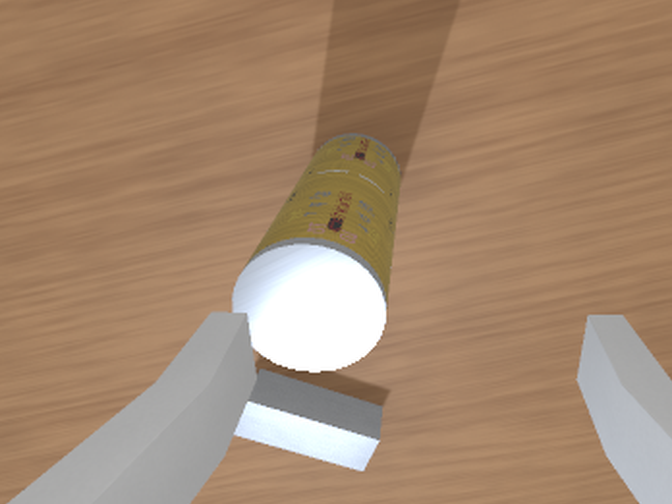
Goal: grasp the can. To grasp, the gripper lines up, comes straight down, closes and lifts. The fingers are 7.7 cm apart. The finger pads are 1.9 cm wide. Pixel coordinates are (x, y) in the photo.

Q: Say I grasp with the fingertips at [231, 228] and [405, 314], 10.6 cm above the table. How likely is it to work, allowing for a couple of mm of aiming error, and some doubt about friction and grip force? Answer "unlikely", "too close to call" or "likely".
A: likely
